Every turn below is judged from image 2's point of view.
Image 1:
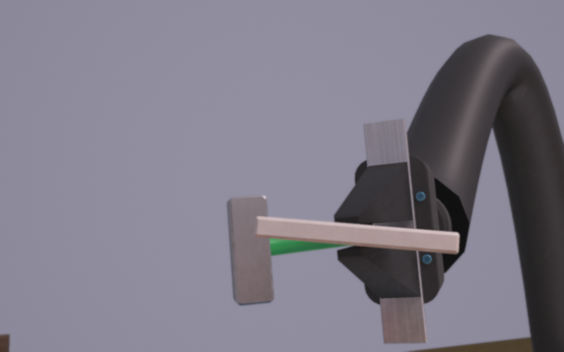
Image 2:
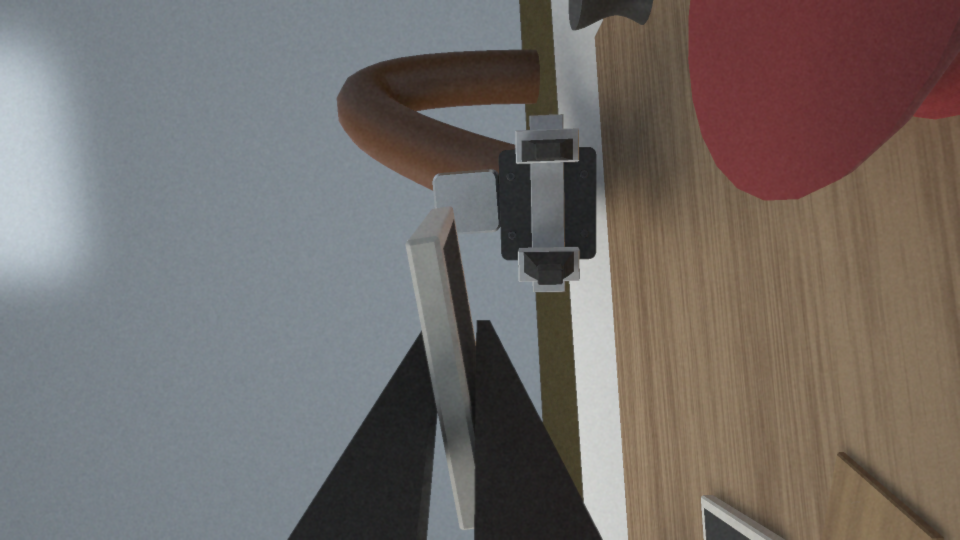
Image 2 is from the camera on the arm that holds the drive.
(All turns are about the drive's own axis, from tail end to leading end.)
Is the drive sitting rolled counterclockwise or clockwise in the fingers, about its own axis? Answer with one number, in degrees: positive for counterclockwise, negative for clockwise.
9.2

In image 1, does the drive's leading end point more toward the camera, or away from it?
toward

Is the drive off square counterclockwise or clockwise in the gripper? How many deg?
9.2° counterclockwise
